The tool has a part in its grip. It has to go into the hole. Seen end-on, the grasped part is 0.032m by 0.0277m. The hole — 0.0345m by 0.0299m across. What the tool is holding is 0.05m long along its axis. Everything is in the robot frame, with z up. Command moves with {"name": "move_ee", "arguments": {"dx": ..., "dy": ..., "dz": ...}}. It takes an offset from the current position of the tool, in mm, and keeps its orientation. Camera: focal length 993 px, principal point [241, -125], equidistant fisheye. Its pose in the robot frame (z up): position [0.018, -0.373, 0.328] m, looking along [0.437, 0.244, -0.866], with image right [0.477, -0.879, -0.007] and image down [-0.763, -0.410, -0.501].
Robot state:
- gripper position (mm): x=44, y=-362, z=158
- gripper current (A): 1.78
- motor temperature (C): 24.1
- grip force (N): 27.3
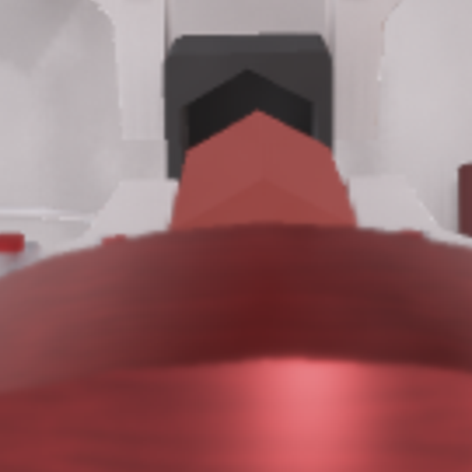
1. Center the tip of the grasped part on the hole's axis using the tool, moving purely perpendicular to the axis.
{"name": "move_ee", "arguments": {"dx": 1, "dy": 3, "dz": 1}}

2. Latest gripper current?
1.78 A
